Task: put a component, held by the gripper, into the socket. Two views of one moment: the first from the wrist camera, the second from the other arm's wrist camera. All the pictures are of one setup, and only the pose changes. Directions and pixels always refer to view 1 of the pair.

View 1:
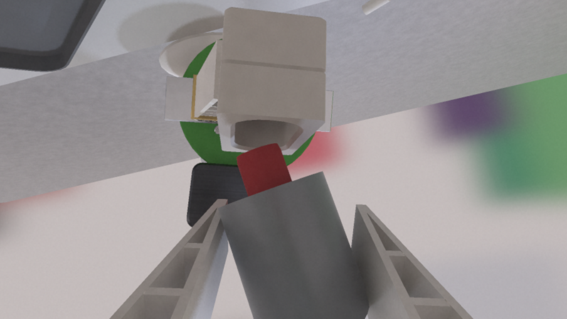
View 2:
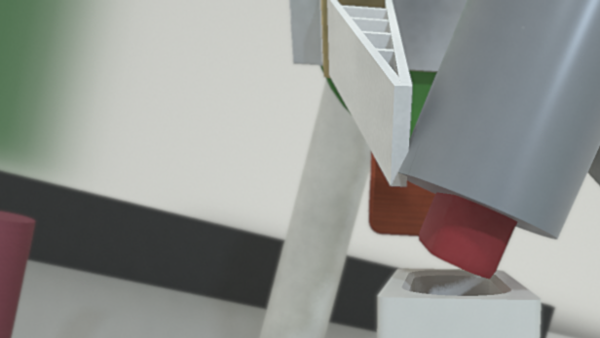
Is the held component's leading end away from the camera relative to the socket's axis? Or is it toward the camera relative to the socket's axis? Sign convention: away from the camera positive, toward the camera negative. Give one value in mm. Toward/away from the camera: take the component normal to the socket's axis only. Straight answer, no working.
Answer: 1
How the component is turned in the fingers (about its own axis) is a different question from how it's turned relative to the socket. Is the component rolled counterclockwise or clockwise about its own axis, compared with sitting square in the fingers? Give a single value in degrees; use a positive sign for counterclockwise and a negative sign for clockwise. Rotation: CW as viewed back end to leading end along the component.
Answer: -1
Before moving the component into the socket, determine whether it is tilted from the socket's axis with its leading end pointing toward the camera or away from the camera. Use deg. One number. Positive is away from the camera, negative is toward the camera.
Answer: -3
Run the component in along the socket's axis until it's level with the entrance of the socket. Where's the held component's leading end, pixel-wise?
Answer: (259, 139)
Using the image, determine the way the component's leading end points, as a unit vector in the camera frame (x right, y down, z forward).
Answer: [-0.33, -0.94, 0.11]

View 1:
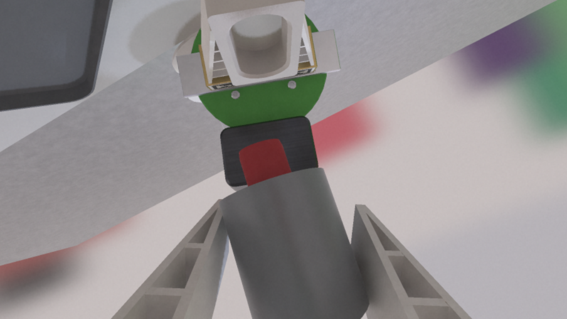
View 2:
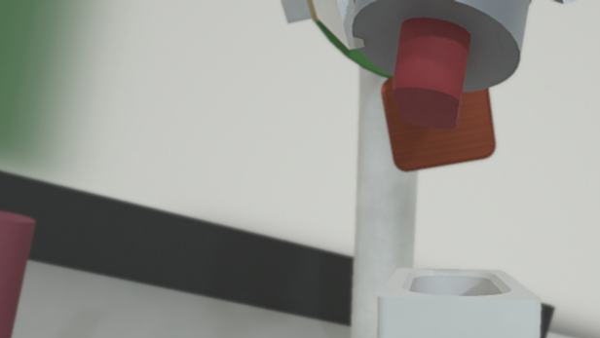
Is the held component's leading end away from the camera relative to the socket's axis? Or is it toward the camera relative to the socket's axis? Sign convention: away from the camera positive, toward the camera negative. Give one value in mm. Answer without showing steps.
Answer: 0
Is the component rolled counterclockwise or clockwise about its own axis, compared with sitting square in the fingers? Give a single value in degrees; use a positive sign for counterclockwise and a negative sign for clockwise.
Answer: 0
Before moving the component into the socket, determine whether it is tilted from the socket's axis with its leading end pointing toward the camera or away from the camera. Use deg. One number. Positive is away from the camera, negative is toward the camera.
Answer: 1
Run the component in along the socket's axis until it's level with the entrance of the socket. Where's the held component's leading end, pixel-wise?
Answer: (243, 54)
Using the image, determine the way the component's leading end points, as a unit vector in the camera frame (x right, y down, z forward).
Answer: [-0.31, -0.93, 0.19]

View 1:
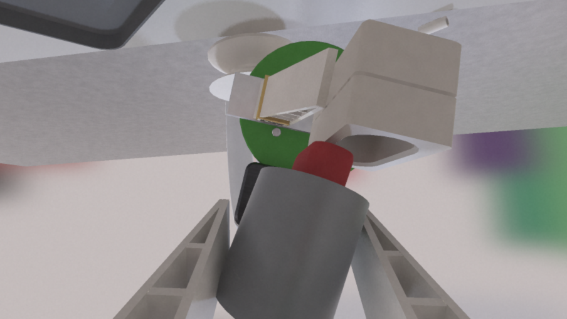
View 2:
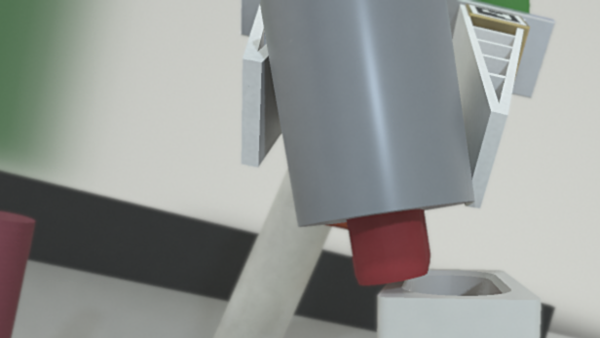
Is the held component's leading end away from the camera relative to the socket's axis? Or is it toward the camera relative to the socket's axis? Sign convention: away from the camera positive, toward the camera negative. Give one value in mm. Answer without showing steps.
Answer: 2
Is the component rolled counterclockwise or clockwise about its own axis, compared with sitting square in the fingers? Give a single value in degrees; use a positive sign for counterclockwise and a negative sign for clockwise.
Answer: -8
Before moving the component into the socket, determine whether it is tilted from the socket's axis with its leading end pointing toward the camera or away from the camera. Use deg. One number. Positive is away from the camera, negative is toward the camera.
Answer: 2
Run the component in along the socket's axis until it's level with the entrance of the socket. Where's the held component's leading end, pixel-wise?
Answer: (323, 149)
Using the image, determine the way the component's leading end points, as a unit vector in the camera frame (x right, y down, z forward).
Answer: [0.35, -0.91, 0.20]

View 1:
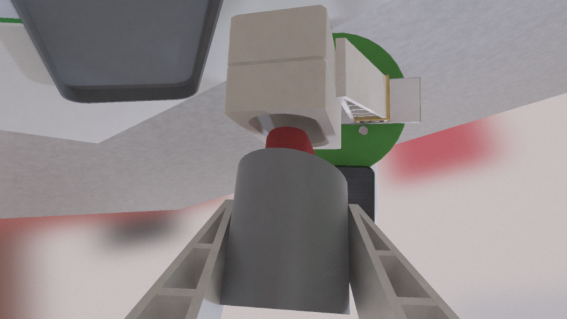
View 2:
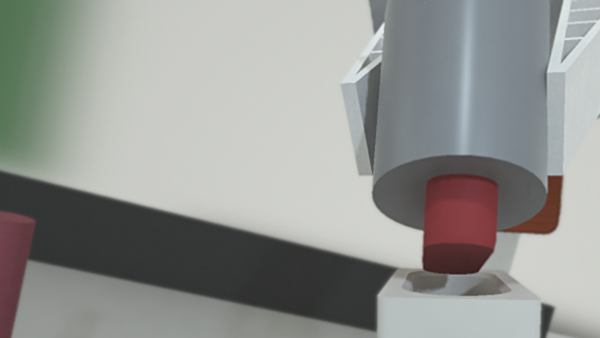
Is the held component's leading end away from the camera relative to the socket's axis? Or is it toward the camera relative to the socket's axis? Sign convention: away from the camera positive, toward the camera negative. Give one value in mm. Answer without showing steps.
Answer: 6
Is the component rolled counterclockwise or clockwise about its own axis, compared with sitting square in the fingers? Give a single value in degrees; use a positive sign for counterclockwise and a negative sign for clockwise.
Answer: 16
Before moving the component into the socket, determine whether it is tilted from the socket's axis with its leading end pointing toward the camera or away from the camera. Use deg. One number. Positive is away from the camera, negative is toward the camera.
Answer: 14
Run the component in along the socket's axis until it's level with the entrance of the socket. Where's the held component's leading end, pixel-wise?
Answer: (296, 138)
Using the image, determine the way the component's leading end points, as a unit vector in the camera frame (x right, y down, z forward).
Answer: [0.07, -0.90, 0.43]
